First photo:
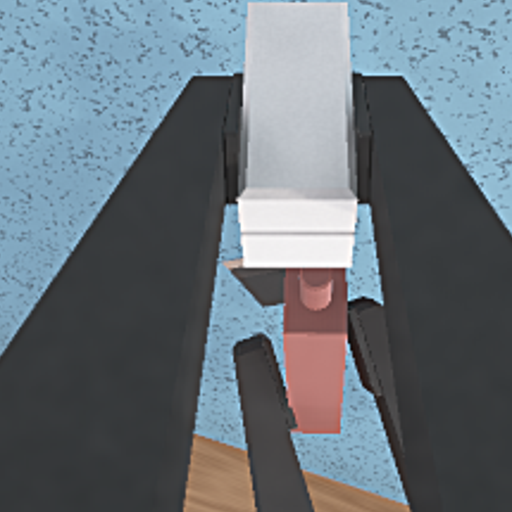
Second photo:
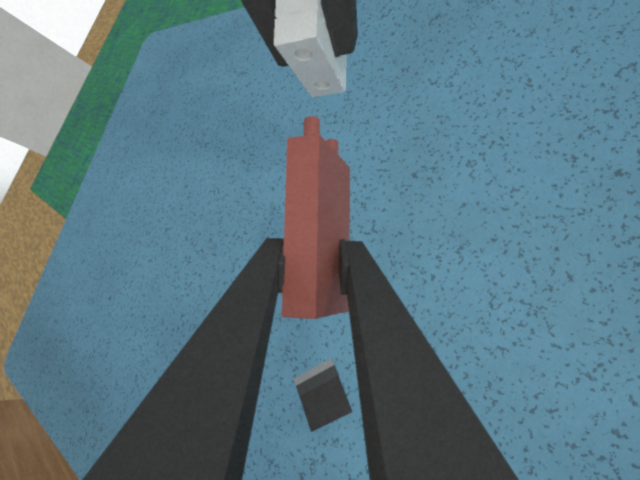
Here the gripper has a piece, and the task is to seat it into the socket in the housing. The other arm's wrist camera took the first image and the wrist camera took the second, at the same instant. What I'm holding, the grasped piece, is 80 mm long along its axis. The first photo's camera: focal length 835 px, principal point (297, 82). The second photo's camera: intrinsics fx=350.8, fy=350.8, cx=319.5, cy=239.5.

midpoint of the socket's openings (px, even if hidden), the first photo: (297, 165)
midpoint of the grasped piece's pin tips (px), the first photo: (316, 224)
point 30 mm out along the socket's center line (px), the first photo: (297, 241)
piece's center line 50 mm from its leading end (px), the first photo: (316, 318)
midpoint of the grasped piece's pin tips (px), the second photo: (322, 131)
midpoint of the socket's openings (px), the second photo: (313, 71)
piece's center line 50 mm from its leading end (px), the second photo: (320, 242)
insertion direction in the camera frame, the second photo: [0.03, -0.99, 0.12]
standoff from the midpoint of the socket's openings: 28 mm
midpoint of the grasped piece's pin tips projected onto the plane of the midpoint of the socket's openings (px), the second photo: (324, 73)
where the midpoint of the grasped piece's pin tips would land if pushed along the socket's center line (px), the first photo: (319, 152)

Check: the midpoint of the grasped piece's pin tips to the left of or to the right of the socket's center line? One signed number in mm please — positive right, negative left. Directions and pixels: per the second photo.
5

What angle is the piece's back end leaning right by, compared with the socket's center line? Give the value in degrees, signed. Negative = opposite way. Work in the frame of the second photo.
1

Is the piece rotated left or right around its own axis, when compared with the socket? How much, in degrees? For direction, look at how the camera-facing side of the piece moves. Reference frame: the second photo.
left, 2°

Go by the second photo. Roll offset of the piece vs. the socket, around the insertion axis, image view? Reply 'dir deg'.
ccw 2

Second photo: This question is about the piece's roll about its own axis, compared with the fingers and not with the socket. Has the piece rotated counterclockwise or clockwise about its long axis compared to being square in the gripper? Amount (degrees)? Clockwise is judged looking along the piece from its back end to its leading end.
counterclockwise, 23°

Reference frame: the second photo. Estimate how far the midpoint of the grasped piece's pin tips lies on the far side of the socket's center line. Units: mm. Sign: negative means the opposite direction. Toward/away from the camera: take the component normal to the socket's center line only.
1

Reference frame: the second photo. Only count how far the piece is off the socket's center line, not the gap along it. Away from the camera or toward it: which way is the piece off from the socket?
away
